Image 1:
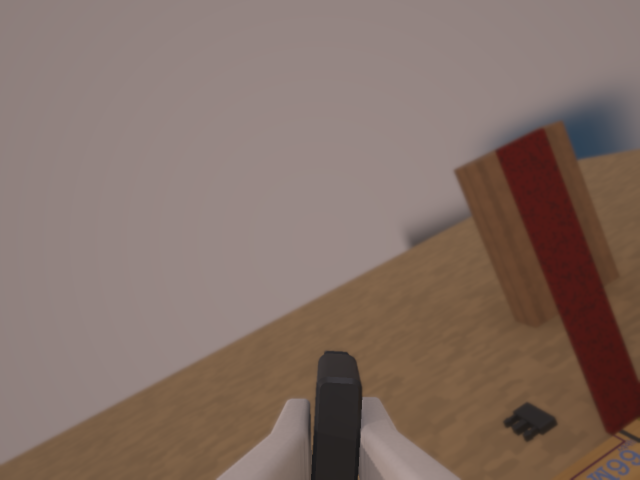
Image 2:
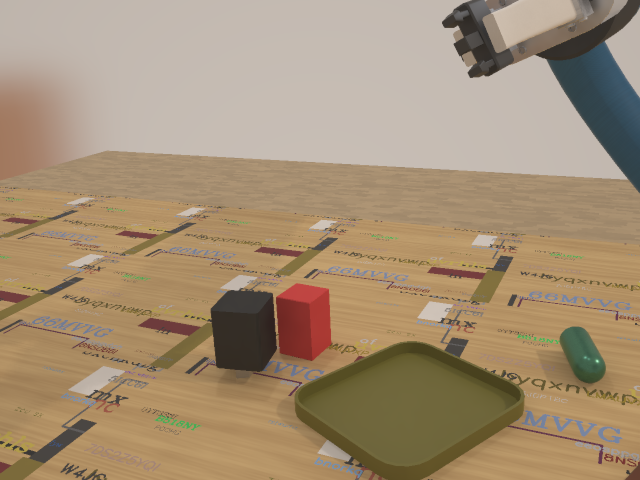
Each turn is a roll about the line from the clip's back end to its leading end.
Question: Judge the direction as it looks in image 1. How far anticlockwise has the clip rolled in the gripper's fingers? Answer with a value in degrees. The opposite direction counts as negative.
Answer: -4.6
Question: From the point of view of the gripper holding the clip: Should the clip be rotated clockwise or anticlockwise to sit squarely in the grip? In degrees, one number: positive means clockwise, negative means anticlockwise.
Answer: -4.6
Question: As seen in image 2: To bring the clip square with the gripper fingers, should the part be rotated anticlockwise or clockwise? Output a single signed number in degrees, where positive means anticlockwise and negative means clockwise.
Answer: -4.6
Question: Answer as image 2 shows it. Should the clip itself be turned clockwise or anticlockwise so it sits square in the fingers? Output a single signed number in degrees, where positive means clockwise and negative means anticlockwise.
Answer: 4.6
